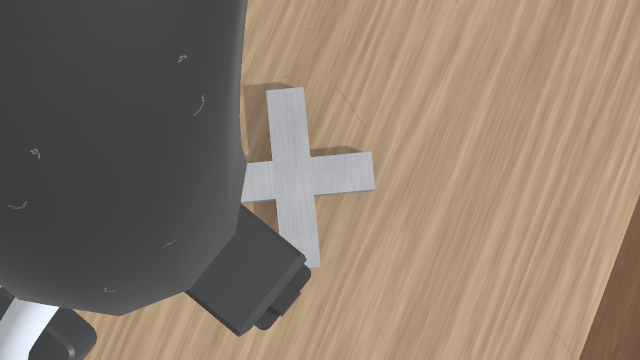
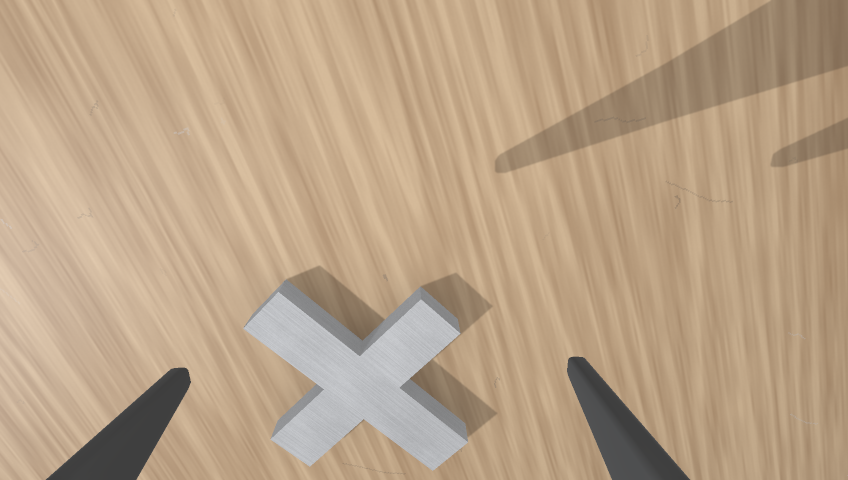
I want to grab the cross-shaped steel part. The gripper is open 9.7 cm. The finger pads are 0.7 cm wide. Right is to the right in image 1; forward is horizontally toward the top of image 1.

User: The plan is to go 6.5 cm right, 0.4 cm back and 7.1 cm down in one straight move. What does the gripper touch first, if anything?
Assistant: The cross-shaped steel part
